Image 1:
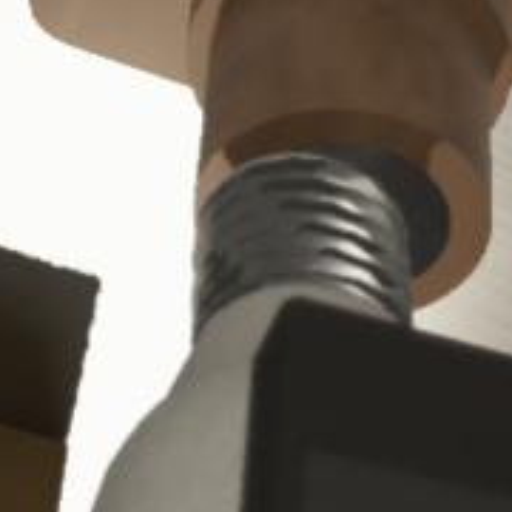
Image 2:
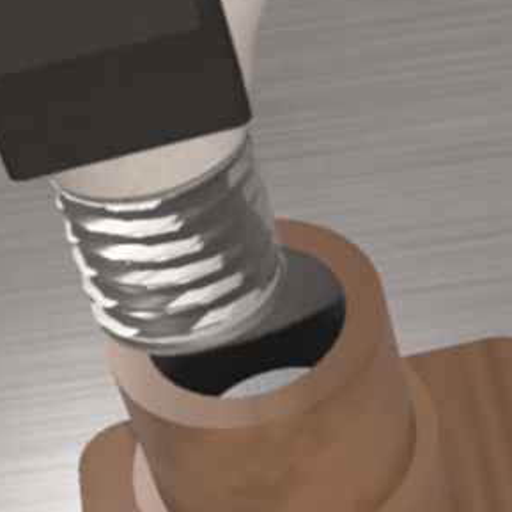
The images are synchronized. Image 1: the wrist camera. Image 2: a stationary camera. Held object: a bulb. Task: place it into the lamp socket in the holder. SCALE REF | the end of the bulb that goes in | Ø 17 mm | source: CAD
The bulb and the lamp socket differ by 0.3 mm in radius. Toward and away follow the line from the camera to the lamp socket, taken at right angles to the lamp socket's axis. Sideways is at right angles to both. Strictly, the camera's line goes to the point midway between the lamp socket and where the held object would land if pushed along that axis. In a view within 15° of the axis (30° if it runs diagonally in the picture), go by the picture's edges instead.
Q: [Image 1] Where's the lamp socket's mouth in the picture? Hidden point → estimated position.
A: [342, 223]

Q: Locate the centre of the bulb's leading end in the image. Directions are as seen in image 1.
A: [300, 235]

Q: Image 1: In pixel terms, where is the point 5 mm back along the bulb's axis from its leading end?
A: [301, 275]

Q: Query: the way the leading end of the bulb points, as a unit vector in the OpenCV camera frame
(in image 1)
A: [-0.07, -0.72, 0.69]

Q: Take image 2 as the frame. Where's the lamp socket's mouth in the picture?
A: [246, 319]

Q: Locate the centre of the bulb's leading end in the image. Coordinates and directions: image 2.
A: [193, 297]

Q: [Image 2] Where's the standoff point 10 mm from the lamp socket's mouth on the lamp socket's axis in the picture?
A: [221, 241]

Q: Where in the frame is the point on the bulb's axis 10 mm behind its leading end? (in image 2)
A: [165, 204]

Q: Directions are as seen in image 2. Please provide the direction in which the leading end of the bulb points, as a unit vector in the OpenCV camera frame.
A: [0.10, 0.79, 0.60]

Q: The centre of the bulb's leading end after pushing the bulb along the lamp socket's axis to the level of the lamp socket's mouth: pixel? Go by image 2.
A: [202, 323]

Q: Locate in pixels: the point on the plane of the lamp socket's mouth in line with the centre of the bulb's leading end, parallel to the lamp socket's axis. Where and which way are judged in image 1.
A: [302, 203]

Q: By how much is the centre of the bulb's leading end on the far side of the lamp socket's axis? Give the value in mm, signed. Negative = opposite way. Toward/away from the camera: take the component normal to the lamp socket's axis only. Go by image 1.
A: -1.9

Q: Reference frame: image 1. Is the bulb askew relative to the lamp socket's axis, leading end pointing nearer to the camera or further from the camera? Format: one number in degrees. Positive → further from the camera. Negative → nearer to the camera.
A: +9

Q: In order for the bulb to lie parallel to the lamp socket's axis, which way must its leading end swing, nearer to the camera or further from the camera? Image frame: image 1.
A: nearer

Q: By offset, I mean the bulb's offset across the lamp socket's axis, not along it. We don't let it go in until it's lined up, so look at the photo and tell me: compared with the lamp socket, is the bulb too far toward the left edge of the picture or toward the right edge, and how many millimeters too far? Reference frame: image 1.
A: Toward the left edge, 3.3 mm

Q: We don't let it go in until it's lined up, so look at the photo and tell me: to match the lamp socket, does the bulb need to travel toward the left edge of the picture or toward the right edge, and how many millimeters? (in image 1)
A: Toward the right edge, 3.3 mm

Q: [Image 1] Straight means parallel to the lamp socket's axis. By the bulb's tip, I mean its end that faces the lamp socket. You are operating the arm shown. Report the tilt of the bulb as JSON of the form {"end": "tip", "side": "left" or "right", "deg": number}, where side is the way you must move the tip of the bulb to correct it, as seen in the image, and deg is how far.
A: {"end": "tip", "side": "right", "deg": 3}

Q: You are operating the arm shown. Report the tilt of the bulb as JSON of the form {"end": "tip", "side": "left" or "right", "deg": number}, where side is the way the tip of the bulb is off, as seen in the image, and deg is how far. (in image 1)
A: {"end": "tip", "side": "left", "deg": 3}
